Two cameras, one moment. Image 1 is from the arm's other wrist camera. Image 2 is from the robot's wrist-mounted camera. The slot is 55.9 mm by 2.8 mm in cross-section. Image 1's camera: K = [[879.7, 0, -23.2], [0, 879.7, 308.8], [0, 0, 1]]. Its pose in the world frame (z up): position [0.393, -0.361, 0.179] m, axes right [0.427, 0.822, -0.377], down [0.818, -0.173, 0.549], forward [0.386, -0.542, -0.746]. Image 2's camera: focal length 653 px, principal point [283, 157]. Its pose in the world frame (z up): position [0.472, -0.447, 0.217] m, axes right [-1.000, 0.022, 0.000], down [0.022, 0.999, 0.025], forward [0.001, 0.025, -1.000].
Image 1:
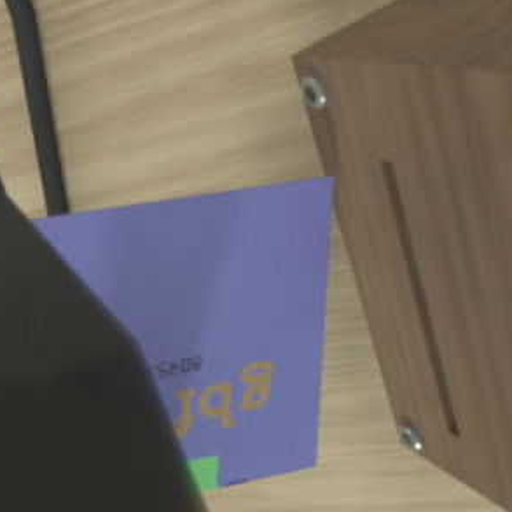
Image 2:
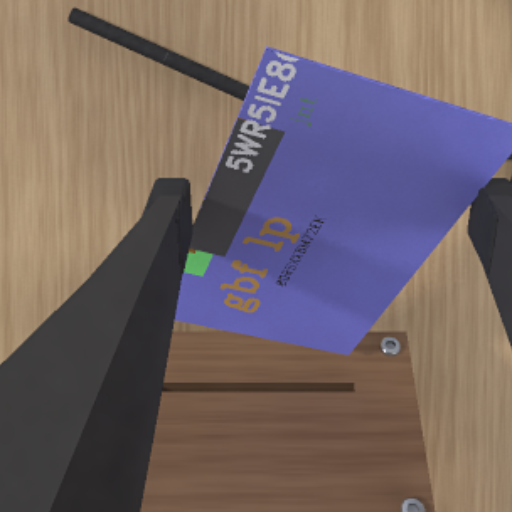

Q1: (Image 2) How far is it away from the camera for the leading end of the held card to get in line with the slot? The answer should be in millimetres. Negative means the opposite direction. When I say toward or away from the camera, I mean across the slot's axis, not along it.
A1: -7.1

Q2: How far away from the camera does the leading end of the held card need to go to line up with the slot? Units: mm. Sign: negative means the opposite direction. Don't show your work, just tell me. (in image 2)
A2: -7.1

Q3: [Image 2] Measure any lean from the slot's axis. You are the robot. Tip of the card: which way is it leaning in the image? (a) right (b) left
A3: b

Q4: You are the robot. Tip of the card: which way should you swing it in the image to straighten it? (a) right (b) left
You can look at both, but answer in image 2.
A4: a

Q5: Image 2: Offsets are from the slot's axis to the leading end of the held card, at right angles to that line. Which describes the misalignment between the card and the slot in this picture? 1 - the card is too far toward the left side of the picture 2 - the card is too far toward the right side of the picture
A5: 2
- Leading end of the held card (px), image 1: [323, 329]
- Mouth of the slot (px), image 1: [422, 308]
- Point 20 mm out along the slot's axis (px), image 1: [322, 365]
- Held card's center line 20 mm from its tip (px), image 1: [219, 348]
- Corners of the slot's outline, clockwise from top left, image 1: [379, 159], [391, 162], [460, 438], [448, 432]
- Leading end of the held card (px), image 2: [255, 335]
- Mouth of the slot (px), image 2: [252, 387]
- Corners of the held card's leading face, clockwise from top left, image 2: [161, 315], [343, 351], [343, 354], [161, 317]
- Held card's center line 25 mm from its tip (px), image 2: [288, 281]
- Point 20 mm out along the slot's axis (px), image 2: [249, 348]
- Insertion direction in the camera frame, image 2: [0.00, 0.74, 0.68]
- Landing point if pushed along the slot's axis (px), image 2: [257, 363]
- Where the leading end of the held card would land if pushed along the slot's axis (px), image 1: [391, 290]

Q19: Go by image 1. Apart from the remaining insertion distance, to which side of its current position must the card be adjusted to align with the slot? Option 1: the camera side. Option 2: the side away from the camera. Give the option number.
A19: 1

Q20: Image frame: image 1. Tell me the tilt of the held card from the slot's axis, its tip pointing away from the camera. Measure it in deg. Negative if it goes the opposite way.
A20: 12

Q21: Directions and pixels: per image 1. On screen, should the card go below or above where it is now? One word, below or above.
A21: below

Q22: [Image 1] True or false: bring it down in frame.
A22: True
